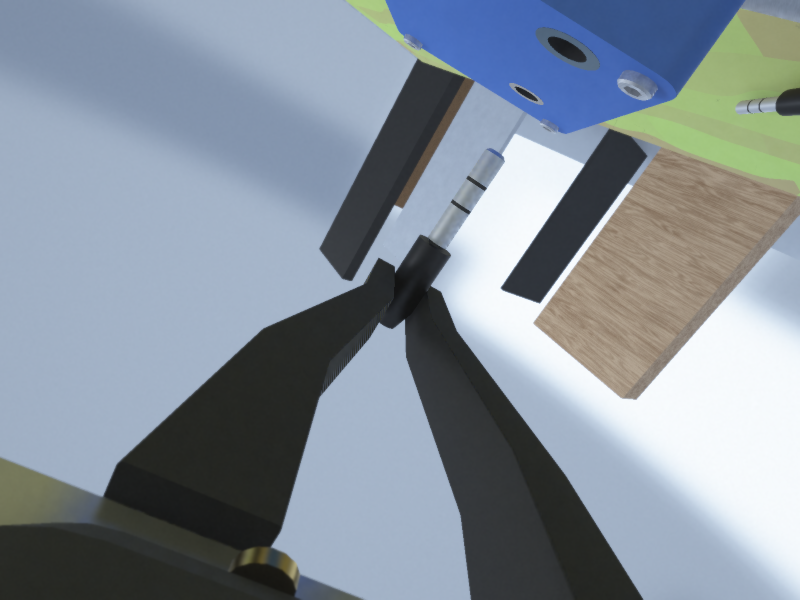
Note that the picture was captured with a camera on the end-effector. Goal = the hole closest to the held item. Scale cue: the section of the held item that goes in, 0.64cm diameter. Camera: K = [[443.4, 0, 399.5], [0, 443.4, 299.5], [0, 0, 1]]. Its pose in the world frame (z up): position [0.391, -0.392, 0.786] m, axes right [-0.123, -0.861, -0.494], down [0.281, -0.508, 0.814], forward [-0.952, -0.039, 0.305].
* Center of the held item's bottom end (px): (497, 152)
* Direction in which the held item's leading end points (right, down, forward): [0.53, -0.79, -0.30]
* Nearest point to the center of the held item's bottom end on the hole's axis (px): (493, 148)
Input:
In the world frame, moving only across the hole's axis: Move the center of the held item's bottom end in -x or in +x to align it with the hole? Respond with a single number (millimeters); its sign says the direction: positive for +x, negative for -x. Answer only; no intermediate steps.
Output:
3.3
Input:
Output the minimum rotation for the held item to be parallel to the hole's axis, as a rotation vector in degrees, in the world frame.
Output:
[2, 0, 0]
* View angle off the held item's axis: 85.8°
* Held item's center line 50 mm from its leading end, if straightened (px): (404, 303)
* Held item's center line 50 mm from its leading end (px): (398, 300)
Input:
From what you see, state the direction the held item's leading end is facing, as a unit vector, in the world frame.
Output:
[0.00, -0.04, -1.00]
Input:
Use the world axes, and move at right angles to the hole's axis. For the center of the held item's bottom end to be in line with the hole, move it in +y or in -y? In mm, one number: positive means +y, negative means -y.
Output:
1.6
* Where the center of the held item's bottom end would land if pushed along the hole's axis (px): (529, 99)
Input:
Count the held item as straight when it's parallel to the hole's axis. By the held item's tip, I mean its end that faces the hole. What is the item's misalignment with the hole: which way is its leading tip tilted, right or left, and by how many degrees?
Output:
Right, 2.3 degrees
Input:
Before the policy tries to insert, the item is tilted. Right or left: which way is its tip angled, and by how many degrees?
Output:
Right, 2.3 degrees
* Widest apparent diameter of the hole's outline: 27 px
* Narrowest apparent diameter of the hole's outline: 6 px
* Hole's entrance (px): (526, 93)
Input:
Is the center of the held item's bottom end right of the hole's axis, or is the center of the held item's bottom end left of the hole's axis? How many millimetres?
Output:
Right, 1.5 mm
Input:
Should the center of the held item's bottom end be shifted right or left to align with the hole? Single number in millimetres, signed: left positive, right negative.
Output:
1.5
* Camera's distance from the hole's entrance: 12.7 cm
